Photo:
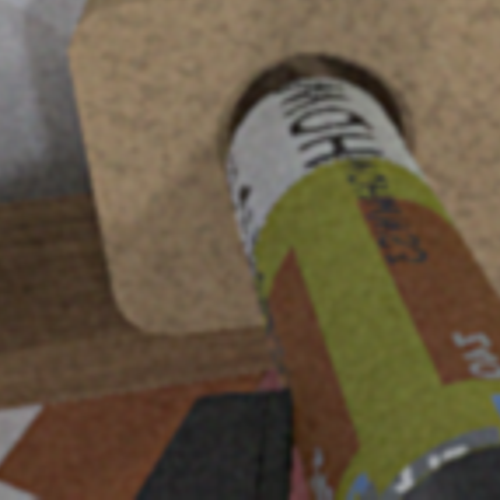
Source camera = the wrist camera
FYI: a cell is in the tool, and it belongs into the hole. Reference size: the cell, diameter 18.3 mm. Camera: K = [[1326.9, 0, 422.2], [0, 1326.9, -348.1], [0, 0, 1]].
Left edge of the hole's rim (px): [228, 136]
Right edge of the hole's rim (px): [403, 145]
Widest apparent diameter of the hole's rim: 176 px
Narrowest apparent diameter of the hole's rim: 152 px
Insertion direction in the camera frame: [-0.03, -0.26, 0.96]
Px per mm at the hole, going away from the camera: 7.9
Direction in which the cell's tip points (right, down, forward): [-0.25, -0.01, 0.97]
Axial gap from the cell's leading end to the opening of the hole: 3.9 mm
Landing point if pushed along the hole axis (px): [314, 140]
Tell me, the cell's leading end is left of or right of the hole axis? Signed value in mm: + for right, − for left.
-0.2
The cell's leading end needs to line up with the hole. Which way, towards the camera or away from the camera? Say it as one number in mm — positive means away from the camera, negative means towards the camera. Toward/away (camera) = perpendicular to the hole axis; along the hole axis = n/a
0.0
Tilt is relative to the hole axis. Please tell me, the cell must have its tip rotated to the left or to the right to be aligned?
To the right.
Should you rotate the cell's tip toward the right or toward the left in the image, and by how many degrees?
Toward the right, 11.1°
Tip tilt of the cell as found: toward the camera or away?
As found, the tip is tilted 15.6° away from the camera.
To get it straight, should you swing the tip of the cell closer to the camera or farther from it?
closer
